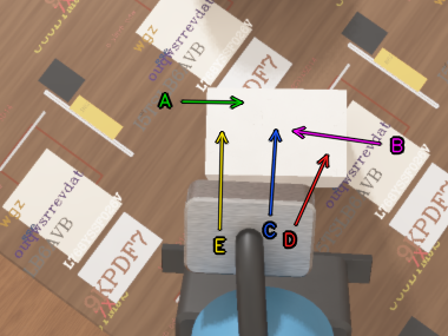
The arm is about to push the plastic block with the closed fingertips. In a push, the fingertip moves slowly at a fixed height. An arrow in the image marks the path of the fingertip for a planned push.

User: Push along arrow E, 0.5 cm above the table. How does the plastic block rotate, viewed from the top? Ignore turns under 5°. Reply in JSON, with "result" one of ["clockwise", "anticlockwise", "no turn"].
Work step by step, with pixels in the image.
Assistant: The push goes from (219, 229) to (222, 132).
In the image, it goes mostly up.
The center of mass is at (275, 140). Projected to the push's height, it's at (274, 146).
The push's line passes left of the center of mass.
Pushing up, left of the center of mass, turns it clockwise.
Answer: {"result": "clockwise"}
